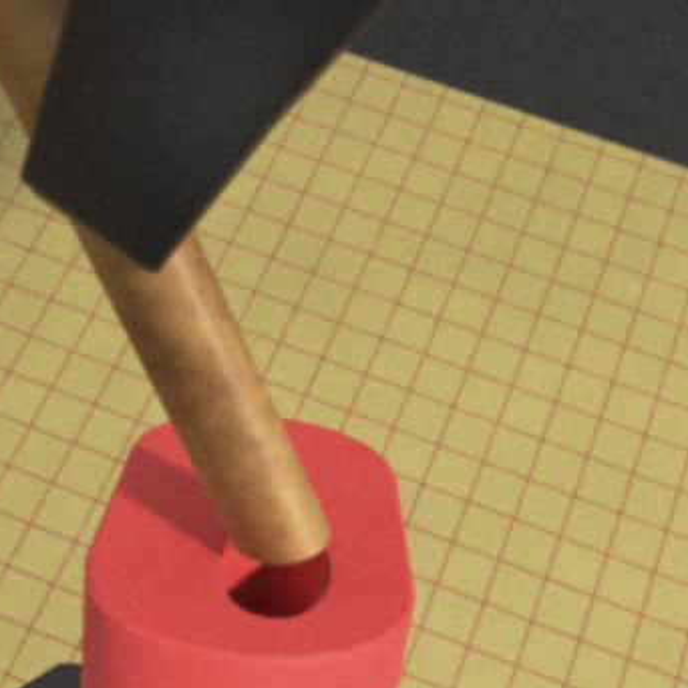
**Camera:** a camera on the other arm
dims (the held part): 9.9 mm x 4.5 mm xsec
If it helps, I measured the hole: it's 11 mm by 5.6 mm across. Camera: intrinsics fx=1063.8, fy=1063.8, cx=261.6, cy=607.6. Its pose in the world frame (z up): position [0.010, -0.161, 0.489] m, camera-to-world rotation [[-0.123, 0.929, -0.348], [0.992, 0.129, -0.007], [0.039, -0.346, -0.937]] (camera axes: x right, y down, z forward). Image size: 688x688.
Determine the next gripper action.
Swing the held part's tail end 30.7° to the right, pivoting on its tip. Twist it 25.6° clockwise, as seen from its tail end. Then push it straight in.

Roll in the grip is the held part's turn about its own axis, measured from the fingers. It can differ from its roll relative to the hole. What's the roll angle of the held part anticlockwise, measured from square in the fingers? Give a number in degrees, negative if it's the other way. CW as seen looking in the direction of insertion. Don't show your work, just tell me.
26.2

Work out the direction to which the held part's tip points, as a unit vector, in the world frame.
[0.57, 0.51, -0.64]

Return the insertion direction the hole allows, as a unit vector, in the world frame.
[0.64, 0.00, -0.77]

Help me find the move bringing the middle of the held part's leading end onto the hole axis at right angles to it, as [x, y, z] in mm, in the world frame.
[0.0, 0.0, 0.0]

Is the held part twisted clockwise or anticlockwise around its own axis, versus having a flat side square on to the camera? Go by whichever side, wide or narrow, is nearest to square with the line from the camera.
Anticlockwise
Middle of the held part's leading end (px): [277, 533]
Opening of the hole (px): [274, 563]
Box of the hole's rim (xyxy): [221, 519, 326, 615]
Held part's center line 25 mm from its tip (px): [40, 36]
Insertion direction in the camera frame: [-0.11, 0.86, 0.50]
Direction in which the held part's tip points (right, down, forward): [0.41, 0.82, 0.40]
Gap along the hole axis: 2 mm
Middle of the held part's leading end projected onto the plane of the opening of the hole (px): [274, 563]
